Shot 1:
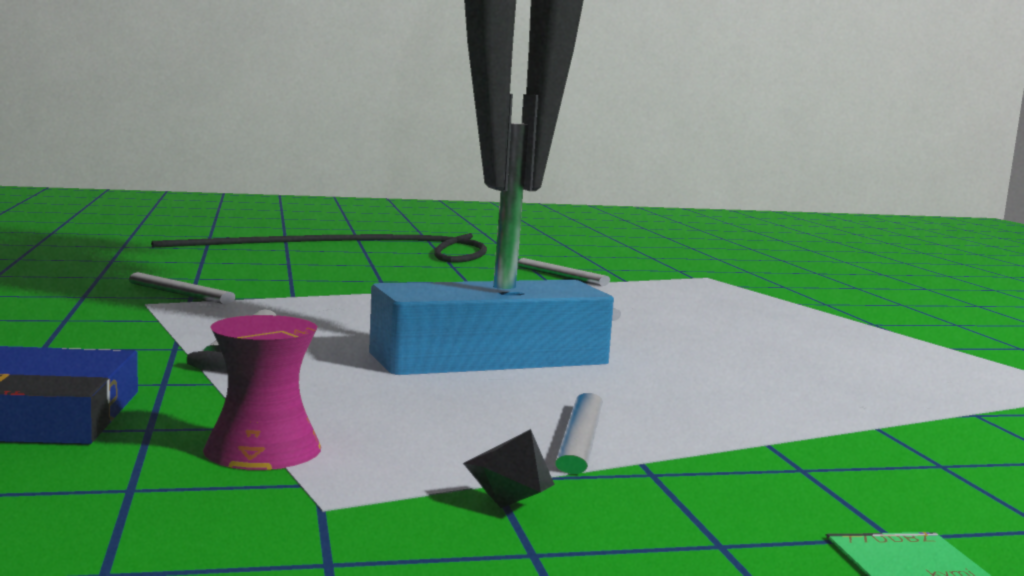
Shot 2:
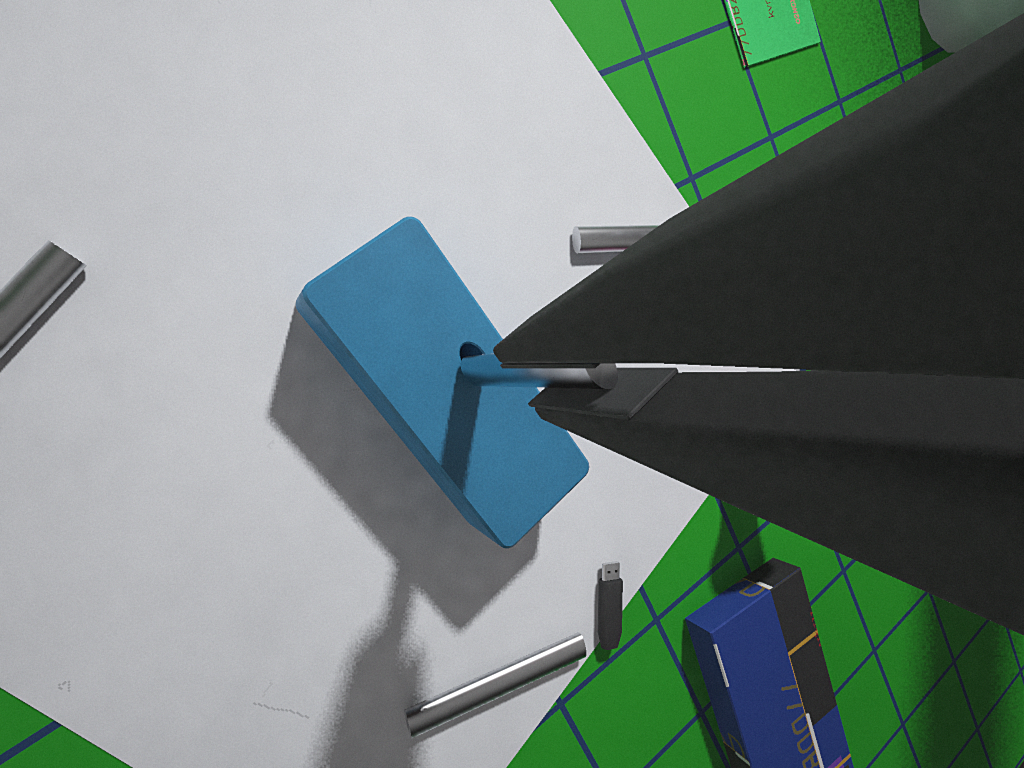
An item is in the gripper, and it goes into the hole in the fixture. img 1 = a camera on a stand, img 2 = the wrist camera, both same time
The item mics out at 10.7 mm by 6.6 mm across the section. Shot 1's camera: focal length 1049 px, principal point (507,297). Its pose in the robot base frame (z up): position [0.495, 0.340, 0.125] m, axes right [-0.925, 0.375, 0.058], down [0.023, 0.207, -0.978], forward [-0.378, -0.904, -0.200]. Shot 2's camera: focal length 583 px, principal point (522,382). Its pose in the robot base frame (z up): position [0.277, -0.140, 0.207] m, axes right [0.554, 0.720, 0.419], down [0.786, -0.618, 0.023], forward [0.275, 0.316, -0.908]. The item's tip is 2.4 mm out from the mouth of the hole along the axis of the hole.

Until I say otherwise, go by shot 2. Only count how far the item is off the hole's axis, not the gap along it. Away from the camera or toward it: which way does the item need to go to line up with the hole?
away

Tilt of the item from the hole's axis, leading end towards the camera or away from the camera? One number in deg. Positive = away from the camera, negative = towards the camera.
0

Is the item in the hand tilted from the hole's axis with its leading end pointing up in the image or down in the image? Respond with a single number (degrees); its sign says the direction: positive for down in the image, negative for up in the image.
1

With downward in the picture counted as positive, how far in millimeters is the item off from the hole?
+3.8 mm

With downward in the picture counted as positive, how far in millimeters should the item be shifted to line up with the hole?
-3.8 mm
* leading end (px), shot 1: (504,287)
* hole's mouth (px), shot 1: (511,293)
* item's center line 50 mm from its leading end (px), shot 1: (513,176)
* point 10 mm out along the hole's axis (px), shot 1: (512,271)
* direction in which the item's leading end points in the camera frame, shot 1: [-0.08, 0.97, 0.21]
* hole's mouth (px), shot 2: (473,359)
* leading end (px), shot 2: (473,371)
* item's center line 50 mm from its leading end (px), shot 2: (546,368)
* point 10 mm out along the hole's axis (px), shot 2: (485,359)
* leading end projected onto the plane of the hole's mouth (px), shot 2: (470,371)
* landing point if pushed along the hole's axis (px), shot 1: (504,292)
